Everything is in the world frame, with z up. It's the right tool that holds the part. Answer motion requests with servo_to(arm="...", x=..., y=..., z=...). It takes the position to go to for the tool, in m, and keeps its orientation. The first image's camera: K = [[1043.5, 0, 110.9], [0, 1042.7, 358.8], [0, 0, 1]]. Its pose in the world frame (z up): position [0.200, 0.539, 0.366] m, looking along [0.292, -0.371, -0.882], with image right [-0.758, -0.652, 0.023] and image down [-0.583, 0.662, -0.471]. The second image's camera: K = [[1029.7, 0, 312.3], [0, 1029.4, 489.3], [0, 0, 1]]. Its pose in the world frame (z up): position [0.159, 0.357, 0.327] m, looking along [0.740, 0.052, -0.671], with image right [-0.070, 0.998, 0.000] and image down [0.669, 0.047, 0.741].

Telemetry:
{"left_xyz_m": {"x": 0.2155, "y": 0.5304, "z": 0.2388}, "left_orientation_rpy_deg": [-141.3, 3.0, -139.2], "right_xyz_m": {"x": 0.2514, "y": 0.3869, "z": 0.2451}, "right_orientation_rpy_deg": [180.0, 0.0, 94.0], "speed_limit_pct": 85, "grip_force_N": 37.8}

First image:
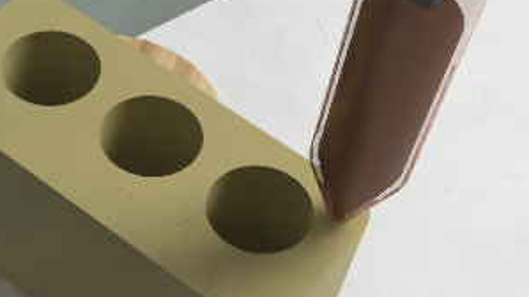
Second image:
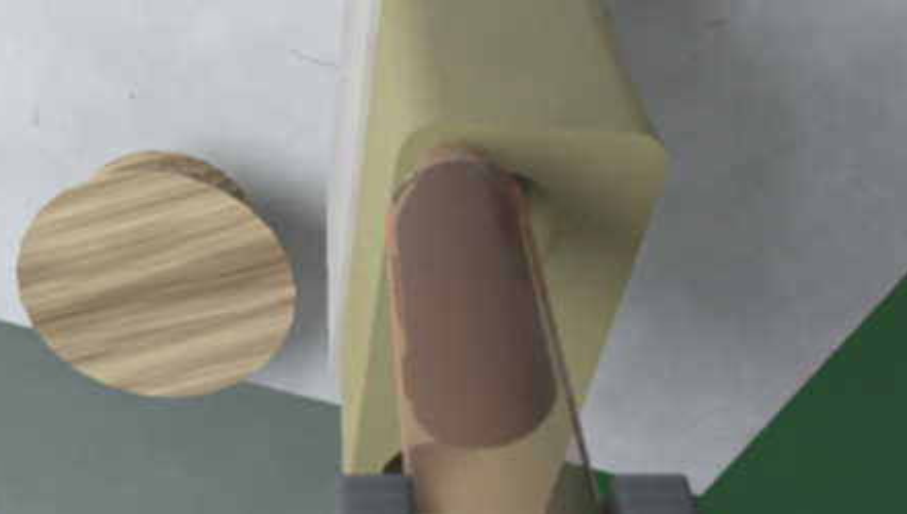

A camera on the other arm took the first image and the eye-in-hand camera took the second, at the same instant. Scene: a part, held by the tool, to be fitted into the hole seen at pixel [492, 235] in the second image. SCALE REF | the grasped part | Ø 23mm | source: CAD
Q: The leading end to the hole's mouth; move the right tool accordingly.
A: servo_to(arm="right", x=0.2670, y=0.3985, z=0.2449)
